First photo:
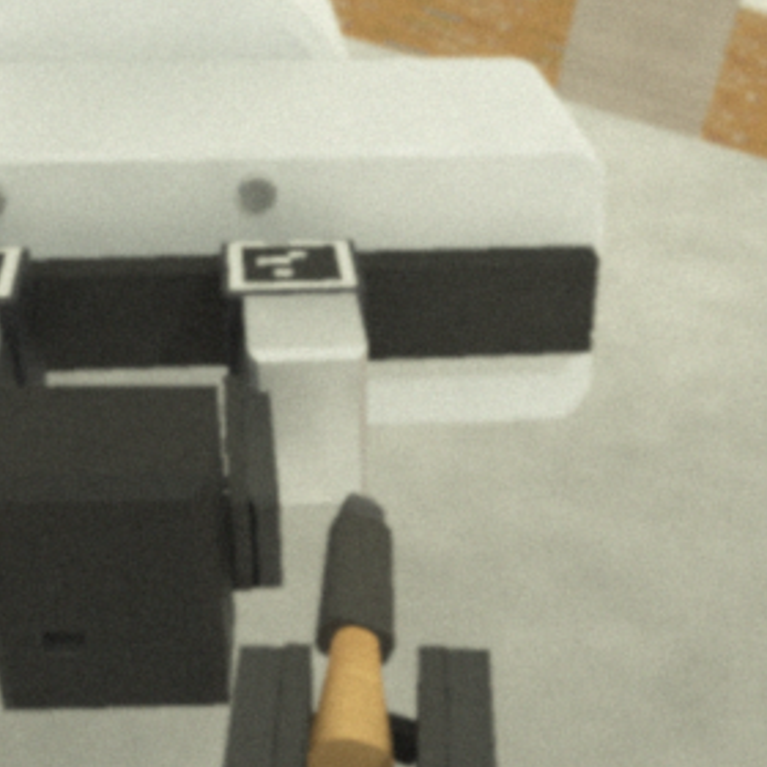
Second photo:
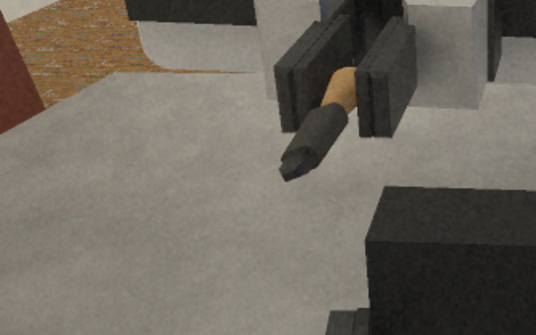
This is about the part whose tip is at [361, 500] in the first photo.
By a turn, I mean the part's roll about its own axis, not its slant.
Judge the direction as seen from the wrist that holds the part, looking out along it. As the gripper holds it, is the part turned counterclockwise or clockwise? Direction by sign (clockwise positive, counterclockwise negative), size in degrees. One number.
+23
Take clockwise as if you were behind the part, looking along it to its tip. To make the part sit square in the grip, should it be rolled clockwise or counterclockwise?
counterclockwise
